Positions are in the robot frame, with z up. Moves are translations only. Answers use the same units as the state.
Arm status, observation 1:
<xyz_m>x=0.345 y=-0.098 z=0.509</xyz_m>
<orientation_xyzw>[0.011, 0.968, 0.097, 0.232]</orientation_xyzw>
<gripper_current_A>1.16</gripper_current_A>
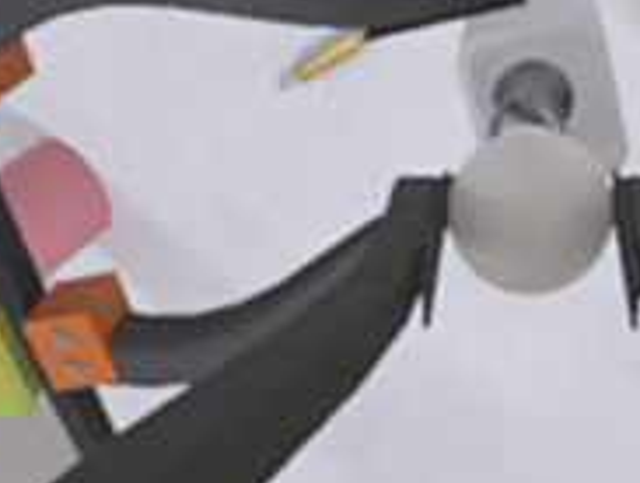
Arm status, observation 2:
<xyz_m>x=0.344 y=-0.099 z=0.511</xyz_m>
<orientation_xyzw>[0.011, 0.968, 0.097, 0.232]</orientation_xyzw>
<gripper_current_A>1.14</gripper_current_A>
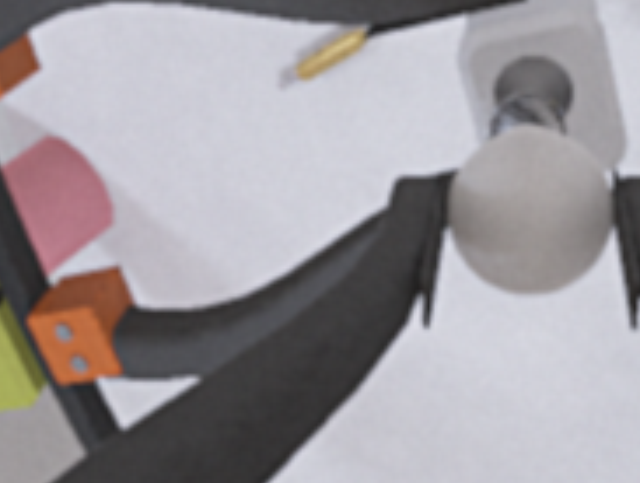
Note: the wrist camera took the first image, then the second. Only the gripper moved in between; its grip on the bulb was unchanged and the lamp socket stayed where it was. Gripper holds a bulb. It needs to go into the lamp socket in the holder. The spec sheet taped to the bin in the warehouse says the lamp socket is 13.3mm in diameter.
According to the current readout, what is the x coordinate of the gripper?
0.344
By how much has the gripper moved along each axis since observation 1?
x=-0.001 y=-0.001 z=0.002
